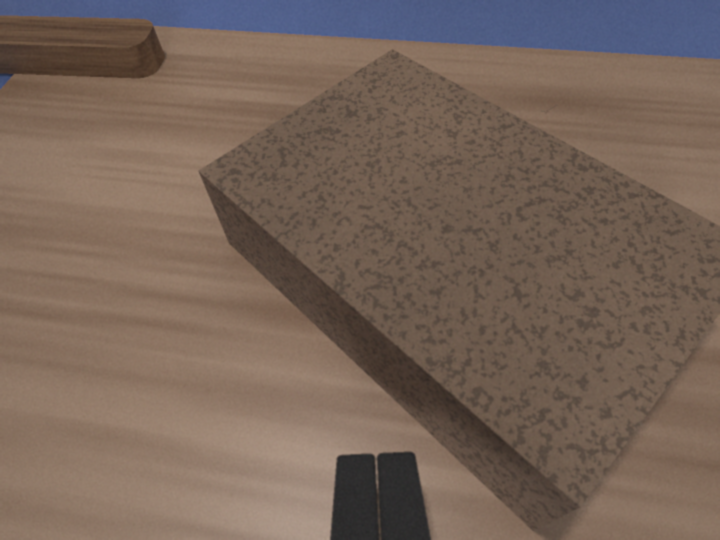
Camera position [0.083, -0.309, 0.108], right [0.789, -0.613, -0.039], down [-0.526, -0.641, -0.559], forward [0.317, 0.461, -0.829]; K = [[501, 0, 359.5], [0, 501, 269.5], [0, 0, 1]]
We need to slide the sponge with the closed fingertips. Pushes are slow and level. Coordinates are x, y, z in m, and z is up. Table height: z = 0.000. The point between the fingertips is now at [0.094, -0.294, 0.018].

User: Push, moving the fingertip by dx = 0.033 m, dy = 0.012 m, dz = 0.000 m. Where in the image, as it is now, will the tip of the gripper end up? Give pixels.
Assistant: [466, 319]

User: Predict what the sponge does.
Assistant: It slides, and turns counterclockwise by about 15° (seen from above).

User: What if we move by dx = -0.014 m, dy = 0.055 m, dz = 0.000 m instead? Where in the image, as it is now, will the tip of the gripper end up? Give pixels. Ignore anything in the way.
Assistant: [163, 304]

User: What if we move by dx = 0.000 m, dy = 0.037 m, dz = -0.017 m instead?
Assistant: [277, 359]

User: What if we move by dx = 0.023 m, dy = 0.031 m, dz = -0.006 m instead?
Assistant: [369, 300]
